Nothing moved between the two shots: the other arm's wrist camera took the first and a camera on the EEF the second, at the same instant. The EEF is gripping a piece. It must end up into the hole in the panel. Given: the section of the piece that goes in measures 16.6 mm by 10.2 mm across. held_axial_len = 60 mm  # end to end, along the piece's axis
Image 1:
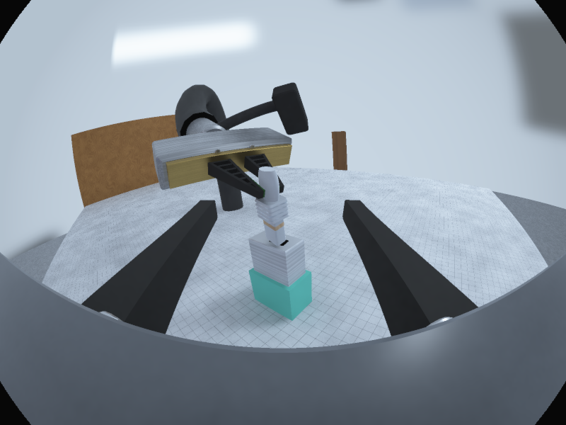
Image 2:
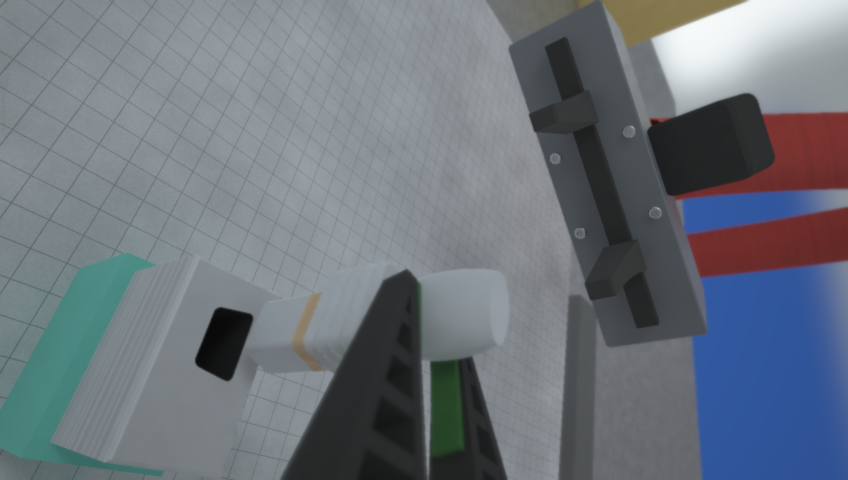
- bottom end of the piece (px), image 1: (276, 239)
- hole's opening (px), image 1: (279, 241)
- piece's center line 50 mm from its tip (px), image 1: (268, 182)
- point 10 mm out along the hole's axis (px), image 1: (278, 230)
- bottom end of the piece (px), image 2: (268, 334)
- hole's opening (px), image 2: (224, 341)
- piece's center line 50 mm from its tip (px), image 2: (452, 312)
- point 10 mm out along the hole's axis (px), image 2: (247, 340)
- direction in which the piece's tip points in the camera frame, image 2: [-0.87, 0.18, 0.47]
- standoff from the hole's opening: 5.8 mm
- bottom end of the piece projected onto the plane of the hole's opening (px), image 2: (255, 335)
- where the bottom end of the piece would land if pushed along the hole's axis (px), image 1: (277, 245)

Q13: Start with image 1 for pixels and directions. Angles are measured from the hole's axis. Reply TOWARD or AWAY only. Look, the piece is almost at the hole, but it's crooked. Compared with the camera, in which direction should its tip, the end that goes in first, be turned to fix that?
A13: TOWARD

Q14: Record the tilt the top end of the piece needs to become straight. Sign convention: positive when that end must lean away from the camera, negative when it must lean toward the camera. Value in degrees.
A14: 10°

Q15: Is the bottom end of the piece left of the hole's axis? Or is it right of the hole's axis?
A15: left

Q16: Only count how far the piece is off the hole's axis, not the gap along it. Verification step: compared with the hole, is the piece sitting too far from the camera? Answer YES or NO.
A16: NO

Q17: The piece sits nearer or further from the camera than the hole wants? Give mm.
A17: Nearer, 7.7 mm.

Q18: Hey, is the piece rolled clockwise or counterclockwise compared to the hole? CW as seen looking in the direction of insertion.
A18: clockwise

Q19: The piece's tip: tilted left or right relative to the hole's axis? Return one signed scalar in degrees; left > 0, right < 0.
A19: -1
